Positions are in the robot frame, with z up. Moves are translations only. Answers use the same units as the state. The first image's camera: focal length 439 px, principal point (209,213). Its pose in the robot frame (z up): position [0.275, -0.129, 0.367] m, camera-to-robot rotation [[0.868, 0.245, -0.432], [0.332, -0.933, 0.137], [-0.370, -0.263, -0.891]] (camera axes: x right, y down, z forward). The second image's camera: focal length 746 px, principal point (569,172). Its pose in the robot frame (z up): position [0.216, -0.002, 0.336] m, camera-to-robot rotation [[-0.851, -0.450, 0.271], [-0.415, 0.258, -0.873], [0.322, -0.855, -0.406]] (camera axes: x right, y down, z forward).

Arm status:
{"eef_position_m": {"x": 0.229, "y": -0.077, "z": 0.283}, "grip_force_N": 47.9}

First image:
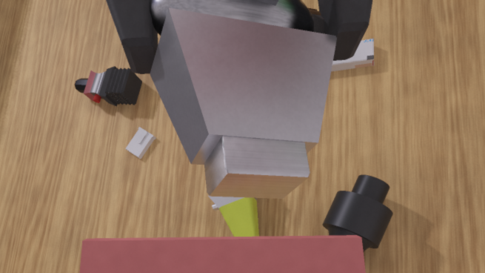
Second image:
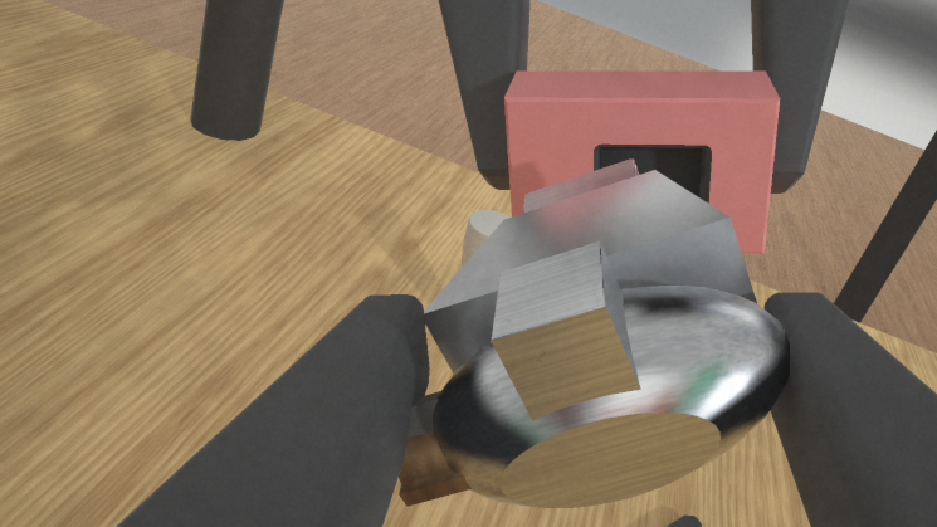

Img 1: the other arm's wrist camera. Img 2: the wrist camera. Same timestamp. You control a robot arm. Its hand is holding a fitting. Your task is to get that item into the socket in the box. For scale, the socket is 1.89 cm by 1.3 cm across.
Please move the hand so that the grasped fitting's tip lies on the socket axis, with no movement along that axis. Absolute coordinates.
{"x": 0.219, "y": -0.081, "z": 0.284}
